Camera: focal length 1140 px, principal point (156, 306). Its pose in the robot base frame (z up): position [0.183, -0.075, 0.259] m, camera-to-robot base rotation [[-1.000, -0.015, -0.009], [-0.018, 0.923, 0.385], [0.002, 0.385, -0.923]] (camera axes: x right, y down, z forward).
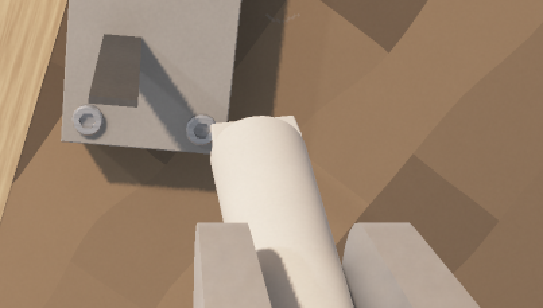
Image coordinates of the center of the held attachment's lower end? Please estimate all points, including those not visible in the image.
(253, 139)

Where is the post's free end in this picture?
(113, 101)

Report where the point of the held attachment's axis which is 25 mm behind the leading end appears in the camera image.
(265, 185)

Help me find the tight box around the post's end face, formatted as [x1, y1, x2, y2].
[88, 95, 138, 107]

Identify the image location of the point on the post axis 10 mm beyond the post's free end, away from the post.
(111, 116)

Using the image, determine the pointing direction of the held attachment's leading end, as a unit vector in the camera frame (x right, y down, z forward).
[0.02, -0.38, 0.92]

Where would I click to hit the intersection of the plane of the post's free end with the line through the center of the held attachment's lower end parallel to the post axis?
(250, 129)

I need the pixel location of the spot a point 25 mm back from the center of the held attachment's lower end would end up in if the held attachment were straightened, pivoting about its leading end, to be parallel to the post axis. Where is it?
(268, 185)

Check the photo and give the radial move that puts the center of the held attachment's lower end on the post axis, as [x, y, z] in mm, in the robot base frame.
[22.1, -4.1, 0.0]

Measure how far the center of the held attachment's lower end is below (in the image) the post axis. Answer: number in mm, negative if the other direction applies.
+4.5

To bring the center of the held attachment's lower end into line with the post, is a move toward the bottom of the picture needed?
No

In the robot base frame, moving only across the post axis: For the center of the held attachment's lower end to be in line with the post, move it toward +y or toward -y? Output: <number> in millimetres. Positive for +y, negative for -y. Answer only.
-4.1

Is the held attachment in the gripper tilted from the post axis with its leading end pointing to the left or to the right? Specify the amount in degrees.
1° right

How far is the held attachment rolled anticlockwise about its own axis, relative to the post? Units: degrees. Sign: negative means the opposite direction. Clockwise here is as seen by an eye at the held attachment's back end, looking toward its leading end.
+11

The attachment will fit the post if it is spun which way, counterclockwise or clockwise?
clockwise

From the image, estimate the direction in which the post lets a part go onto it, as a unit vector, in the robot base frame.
[0.00, 0.00, -1.00]

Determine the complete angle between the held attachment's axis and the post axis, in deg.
1
